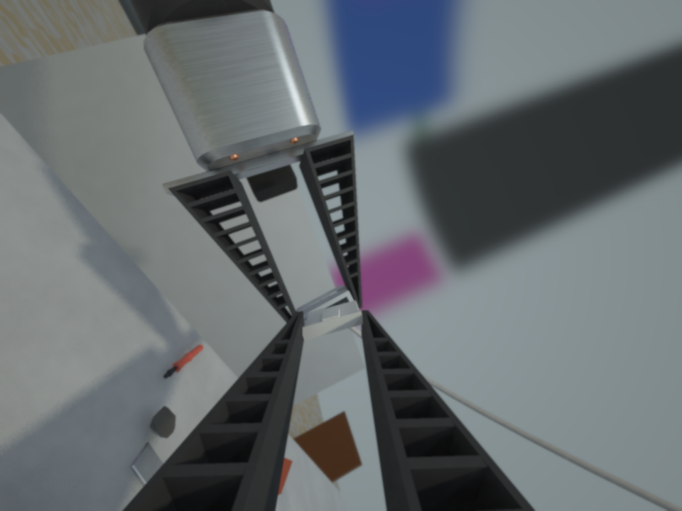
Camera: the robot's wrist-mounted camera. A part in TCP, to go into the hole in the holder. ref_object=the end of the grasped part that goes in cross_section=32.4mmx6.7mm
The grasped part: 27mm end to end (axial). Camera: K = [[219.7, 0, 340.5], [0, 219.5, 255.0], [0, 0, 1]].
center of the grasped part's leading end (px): (333, 311)
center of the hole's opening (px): (328, 312)
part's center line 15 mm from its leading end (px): (333, 318)
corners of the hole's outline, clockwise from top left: (304, 319), (346, 296), (351, 305), (309, 329)
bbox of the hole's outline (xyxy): [304, 296, 351, 329]
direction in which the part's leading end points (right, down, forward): [-0.02, -0.04, 1.00]
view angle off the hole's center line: 16°
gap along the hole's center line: 5.9 mm
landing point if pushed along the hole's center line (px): (331, 309)
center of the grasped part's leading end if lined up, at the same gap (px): (329, 314)
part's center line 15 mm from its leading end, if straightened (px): (337, 317)
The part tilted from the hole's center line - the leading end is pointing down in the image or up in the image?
up
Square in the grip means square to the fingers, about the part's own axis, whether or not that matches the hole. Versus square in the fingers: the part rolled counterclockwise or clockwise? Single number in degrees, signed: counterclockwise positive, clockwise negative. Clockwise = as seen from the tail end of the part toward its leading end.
15
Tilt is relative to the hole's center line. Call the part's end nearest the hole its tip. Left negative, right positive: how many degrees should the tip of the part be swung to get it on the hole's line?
-10°
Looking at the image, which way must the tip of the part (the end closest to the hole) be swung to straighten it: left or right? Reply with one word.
left
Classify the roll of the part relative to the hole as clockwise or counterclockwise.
clockwise
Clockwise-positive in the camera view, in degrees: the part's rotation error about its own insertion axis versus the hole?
11°
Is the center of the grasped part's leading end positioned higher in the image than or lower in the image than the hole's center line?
higher
